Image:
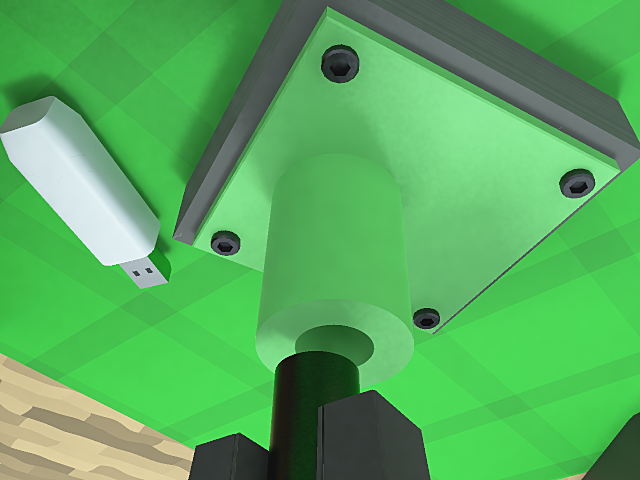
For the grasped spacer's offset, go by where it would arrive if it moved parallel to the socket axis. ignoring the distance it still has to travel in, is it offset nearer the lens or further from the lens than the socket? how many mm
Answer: nearer the lens, 4 mm
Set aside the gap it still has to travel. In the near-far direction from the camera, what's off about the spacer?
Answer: It's too near the camera.
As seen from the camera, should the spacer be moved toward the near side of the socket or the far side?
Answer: far
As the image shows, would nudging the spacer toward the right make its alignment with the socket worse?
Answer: No
